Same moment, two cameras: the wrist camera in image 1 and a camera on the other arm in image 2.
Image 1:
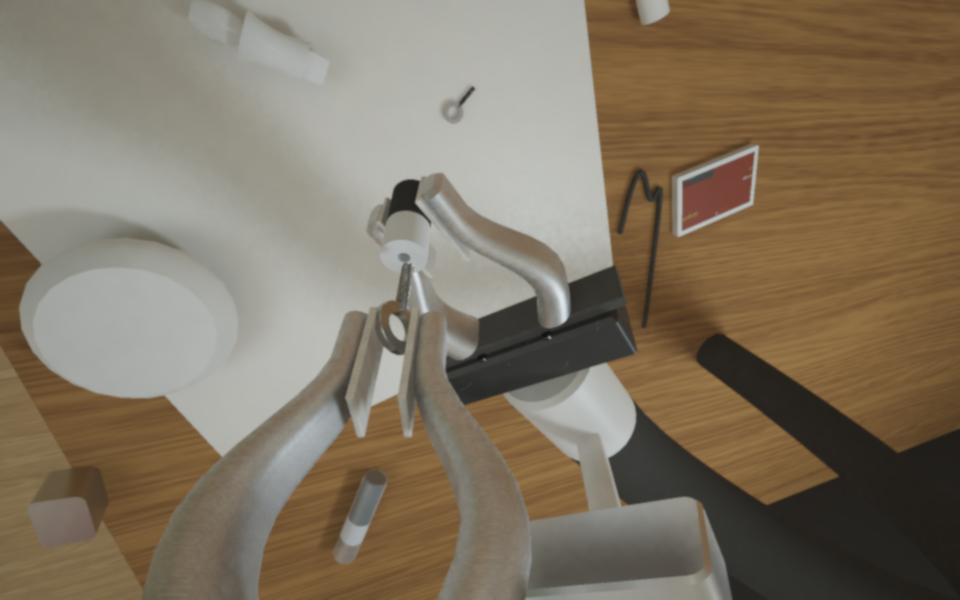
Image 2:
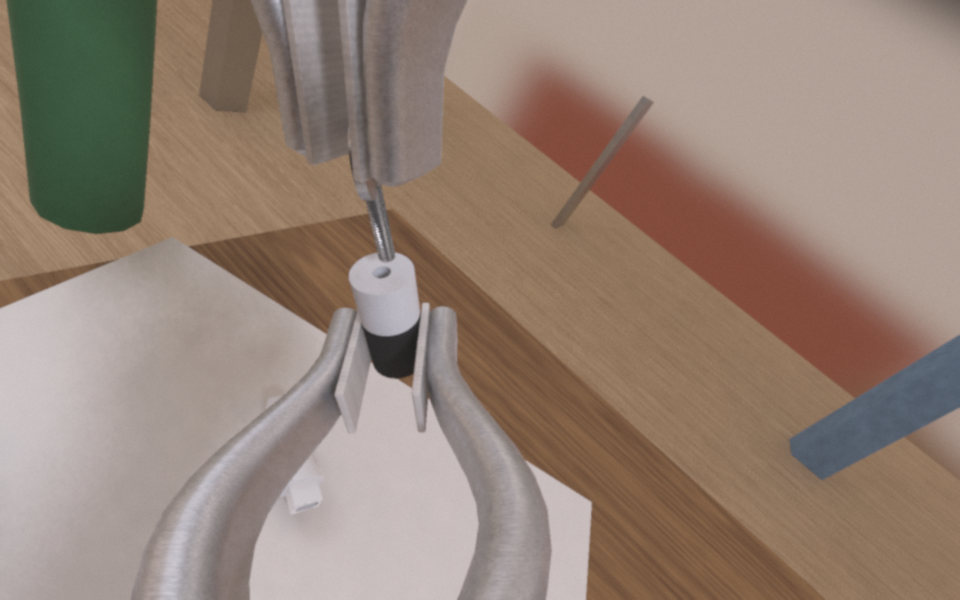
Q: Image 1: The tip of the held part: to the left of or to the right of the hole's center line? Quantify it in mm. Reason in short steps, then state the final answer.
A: Tip at (408, 266), hole at (403, 257)
Gap along the axis ≈ 4.9 mm
Pushed straight in, it lands at (409, 255)
Its miss has a component of 5.3 px to the right
Scale that way ≈ 3.02 px/mm
Offset = 5.3 / 3.02 = 1.8 mm
=> right, 1.8 mm
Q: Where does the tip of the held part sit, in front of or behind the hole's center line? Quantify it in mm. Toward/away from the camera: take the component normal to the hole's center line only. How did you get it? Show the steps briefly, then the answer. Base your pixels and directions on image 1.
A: Image 1: tip at (408, 266), hole at (403, 257)
Image 2: tip at (387, 257), hole at (381, 272)
Let g be the gap along the axis, d the offset away from image 1's camera, and s the offset to the right in image 1
s ≈ 1.8 mm
In image 1 it looks 2.6 mm out along the axis: 0.71 g + 0.71 d - 0.01 s = 2.6
In image 2 it looks 3.2 mm out along the axis: 0.76 g - 0.32 d - 0.56 s = 3.2
Solving: g = 5.0 mm, d = -1.3 mm
=> in front, 1.3 mm
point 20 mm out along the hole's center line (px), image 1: (397, 302)
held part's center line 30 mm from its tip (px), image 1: (394, 341)
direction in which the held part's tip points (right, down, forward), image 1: [0.03, -0.77, 0.64]
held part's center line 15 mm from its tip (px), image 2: (375, 202)
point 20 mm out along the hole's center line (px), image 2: (367, 201)
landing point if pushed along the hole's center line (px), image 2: (390, 273)
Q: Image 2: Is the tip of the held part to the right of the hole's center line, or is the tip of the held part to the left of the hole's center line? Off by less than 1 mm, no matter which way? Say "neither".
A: right
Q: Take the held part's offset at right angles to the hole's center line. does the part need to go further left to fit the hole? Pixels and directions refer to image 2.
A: yes
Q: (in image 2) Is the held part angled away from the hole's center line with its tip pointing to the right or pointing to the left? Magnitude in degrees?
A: right, 1°
